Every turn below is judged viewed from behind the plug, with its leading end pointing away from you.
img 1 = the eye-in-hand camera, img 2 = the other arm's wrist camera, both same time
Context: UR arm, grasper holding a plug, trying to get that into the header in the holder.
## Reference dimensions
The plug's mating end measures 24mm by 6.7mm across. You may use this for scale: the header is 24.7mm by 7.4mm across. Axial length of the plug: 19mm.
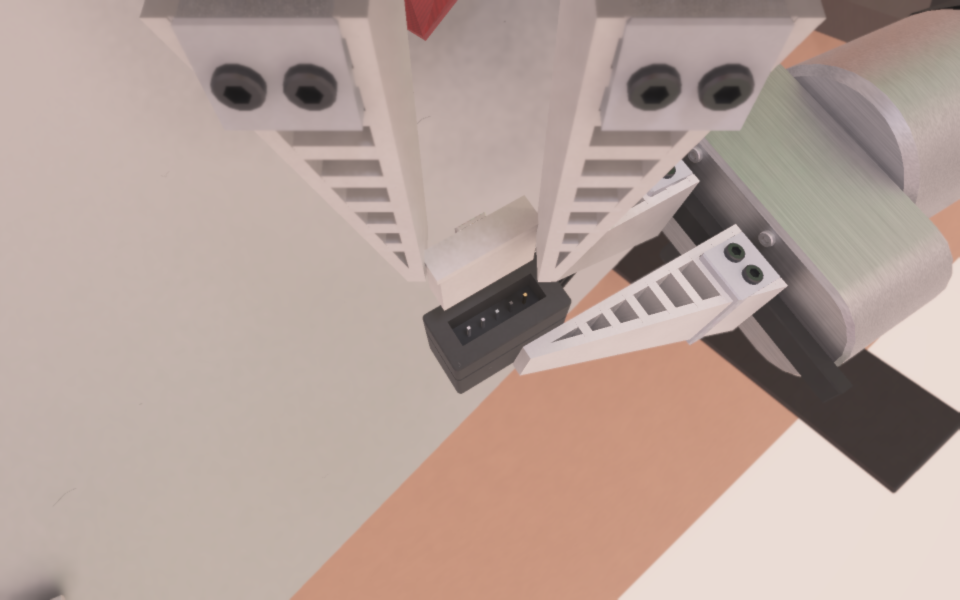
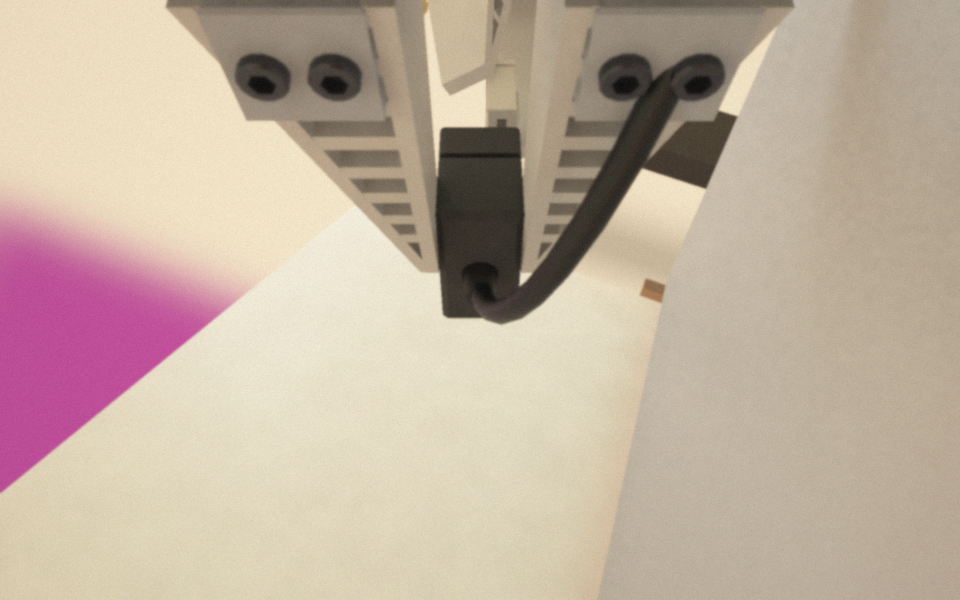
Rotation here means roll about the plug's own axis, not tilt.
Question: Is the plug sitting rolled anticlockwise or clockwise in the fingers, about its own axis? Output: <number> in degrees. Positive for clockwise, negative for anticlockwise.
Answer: -32

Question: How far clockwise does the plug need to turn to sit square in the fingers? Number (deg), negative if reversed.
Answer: 32
